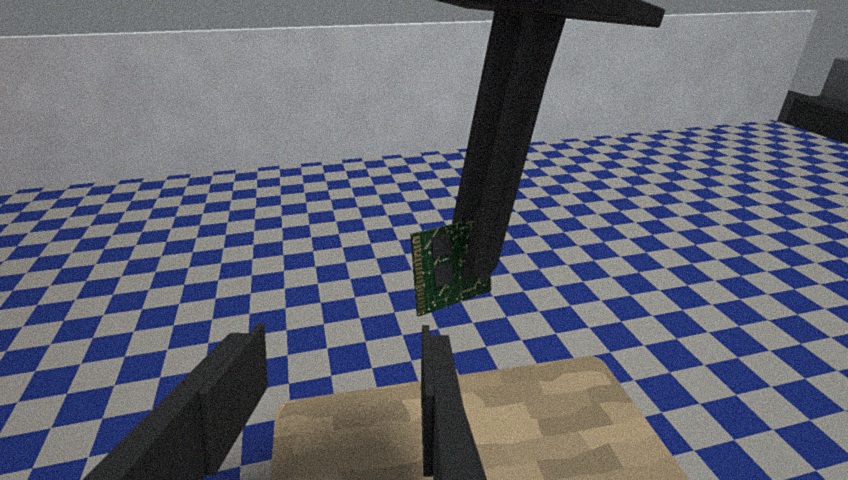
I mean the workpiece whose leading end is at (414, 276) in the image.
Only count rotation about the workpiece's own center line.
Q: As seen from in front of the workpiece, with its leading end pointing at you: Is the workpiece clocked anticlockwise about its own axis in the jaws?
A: yes

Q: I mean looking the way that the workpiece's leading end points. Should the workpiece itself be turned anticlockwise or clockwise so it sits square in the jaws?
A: anticlockwise

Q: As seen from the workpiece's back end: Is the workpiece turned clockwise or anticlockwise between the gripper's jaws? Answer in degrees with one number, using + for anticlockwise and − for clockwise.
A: -15
